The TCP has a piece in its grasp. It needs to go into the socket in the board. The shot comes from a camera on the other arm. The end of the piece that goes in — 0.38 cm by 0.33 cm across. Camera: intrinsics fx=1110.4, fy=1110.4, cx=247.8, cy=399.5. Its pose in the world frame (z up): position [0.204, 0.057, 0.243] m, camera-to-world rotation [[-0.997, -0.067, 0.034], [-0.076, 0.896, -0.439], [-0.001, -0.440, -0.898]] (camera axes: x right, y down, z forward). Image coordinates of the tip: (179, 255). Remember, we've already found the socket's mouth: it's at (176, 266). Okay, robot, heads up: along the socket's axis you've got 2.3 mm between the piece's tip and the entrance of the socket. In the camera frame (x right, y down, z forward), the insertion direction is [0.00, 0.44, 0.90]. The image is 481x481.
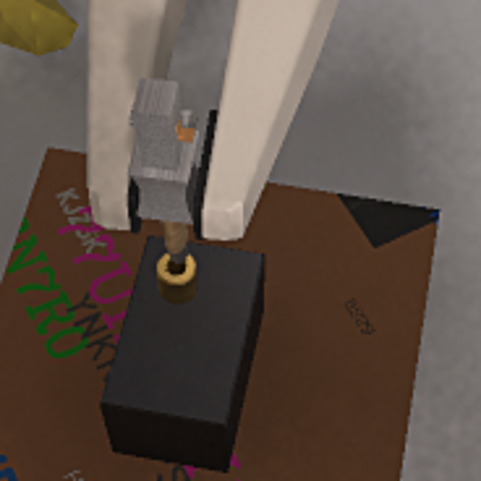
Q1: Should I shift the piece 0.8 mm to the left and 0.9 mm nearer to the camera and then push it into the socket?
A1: Not yet. Swing the piece's back end 3.1 deg further from the camera, pivoting on its tip. Then make that move, and guide it straight in.

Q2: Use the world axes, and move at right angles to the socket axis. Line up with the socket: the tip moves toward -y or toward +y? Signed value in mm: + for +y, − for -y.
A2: +1.1

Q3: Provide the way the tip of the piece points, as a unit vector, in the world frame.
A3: [-0.01, -0.06, -1.00]

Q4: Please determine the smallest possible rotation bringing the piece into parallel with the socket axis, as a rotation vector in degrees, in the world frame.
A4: [3, -1, 0]

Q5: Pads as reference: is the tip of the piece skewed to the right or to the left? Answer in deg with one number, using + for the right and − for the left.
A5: +1.0
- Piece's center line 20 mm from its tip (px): (170, 196)
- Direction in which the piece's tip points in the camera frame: [0.02, 0.39, 0.92]
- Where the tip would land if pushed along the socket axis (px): (179, 262)
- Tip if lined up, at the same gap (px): (175, 260)
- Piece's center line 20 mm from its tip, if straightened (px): (172, 191)
